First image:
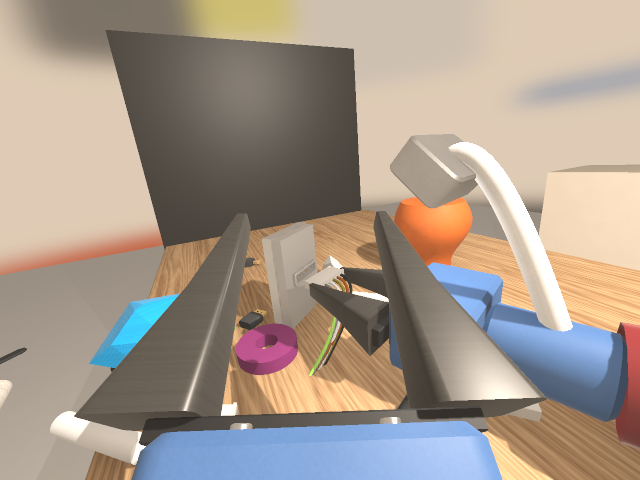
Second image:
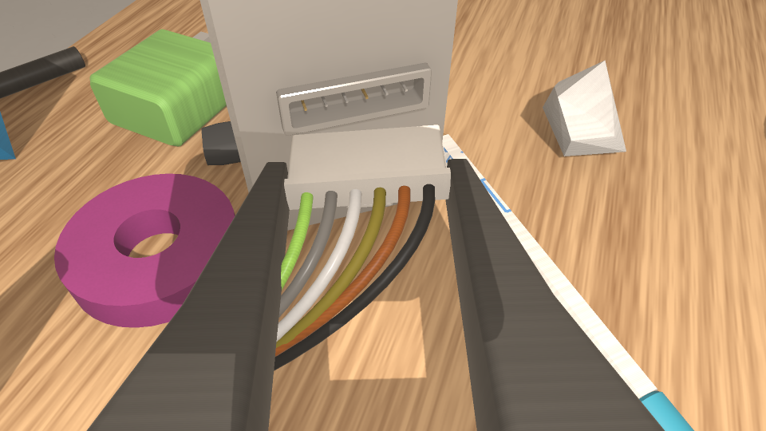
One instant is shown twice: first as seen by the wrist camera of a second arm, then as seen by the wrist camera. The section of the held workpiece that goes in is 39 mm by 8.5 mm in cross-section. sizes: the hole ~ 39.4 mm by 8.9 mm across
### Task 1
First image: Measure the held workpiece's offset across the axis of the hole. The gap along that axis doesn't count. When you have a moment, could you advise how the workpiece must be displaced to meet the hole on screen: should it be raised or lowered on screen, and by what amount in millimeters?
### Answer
Raised, 2.8 mm
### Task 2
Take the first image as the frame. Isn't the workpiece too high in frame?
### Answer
No
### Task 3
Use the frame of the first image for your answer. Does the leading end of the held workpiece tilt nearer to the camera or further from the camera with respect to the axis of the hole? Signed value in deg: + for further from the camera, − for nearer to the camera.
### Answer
14
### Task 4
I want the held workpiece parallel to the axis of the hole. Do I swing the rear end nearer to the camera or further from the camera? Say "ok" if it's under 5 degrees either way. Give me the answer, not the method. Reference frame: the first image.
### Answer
further
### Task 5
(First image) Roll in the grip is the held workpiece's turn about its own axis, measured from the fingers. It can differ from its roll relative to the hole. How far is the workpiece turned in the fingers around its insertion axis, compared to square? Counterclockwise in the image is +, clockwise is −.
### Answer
4°
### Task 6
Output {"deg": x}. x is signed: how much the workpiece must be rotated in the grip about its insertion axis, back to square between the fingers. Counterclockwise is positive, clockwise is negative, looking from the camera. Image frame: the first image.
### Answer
{"deg": -4}
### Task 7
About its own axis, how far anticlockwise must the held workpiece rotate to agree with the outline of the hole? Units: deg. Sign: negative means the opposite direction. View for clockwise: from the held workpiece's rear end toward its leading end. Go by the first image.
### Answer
-4
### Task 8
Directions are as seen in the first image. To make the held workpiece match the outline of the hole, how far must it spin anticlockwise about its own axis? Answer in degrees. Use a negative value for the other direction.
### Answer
-4
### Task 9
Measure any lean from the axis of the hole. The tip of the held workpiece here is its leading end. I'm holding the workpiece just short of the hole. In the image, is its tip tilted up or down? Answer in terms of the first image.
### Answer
Up
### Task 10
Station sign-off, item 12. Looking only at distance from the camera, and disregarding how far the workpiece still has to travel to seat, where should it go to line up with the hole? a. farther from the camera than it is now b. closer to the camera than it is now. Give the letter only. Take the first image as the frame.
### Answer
a
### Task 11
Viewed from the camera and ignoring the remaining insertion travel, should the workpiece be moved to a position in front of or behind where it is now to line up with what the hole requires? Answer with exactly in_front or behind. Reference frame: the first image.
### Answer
behind
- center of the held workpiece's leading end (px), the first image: (317, 276)
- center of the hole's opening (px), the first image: (306, 272)
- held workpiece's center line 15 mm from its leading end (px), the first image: (328, 280)
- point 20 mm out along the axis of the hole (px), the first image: (323, 274)
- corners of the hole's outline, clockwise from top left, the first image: (296, 276), (314, 261), (315, 269), (297, 284)
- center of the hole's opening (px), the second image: (358, 102)
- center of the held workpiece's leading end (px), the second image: (366, 141)
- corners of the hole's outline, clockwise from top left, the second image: (288, 102), (424, 77), (422, 103), (292, 128)
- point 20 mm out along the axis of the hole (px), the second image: (380, 146)
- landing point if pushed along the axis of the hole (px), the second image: (351, 110)
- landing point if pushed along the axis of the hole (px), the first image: (305, 274)
